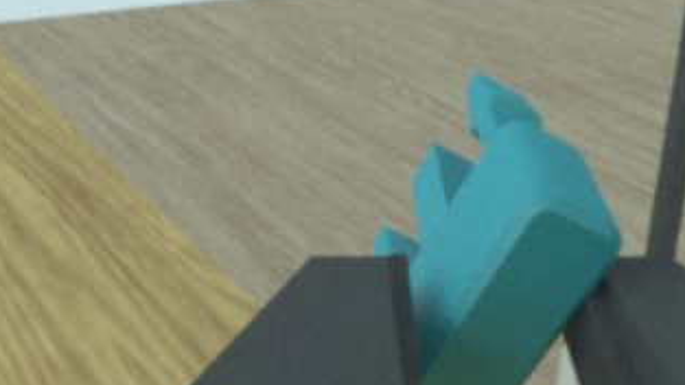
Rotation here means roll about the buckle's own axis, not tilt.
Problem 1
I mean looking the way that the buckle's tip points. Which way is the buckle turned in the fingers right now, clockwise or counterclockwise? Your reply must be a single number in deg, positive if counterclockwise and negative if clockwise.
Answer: -28
